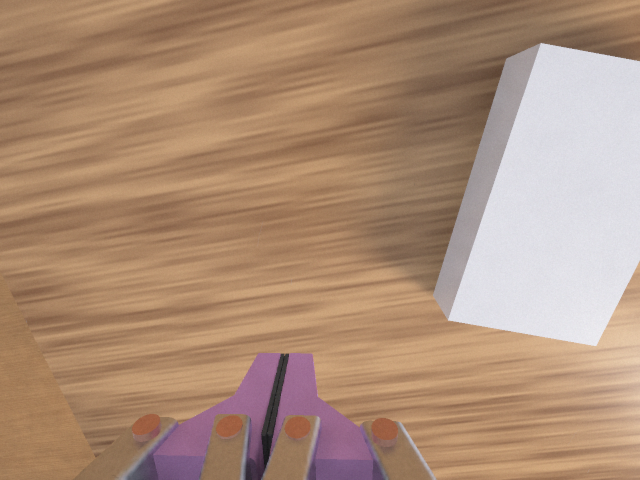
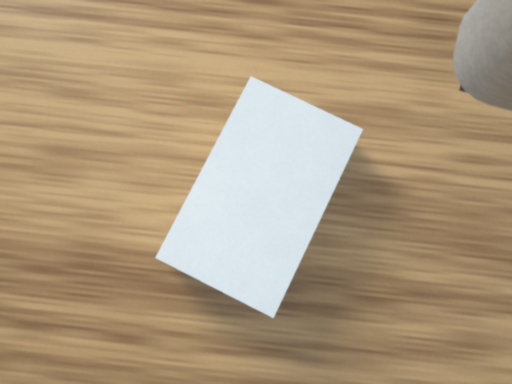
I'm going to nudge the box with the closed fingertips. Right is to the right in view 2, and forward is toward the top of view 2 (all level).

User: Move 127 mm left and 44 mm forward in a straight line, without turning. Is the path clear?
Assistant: Yes
